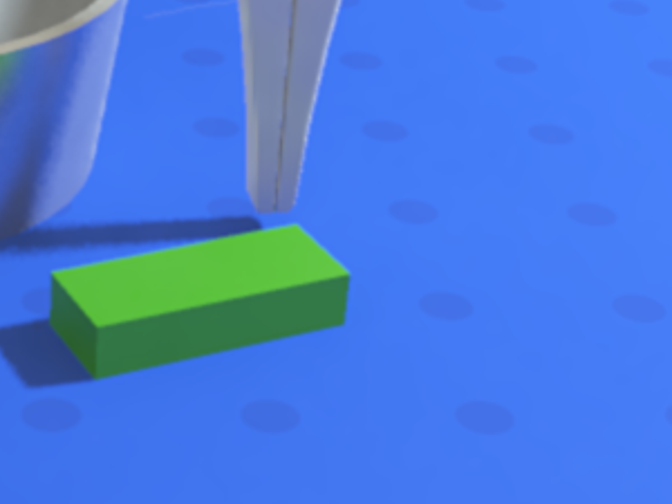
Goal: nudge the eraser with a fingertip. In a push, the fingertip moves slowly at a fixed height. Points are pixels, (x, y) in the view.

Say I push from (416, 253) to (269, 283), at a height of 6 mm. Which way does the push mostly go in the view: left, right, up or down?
left

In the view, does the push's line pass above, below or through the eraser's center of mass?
Through it

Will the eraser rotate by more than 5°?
No.
